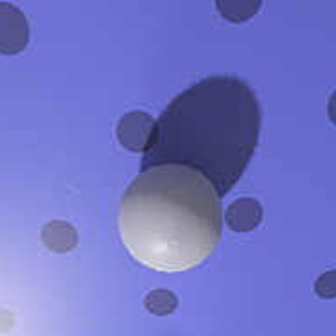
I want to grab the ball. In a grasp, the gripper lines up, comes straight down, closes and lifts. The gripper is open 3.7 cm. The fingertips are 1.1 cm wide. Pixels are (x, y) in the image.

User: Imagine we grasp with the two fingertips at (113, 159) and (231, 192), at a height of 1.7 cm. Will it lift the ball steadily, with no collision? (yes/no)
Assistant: no
